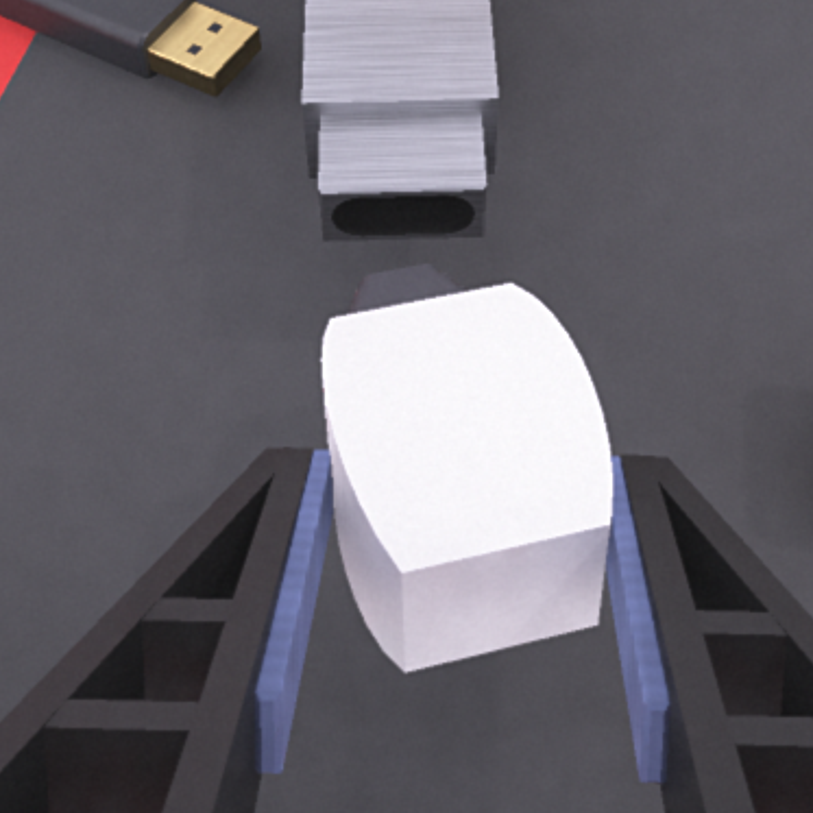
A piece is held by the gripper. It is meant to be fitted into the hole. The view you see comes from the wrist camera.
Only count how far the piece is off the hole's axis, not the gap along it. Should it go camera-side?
No.

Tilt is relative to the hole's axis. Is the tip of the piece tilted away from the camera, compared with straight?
Yes

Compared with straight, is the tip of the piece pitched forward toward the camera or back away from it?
The tip is pitched back away from the camera.

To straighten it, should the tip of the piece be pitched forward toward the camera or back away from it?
The tip should be pitched forward toward the camera.

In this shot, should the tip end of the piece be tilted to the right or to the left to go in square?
It should be tilted to the right.

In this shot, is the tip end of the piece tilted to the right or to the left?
It's tilted to the left.

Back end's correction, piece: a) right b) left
b

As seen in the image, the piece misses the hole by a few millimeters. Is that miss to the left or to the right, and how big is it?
To the left, 1 mm

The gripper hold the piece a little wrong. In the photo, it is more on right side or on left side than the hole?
Left side

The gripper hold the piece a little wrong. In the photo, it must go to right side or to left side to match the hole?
Right side
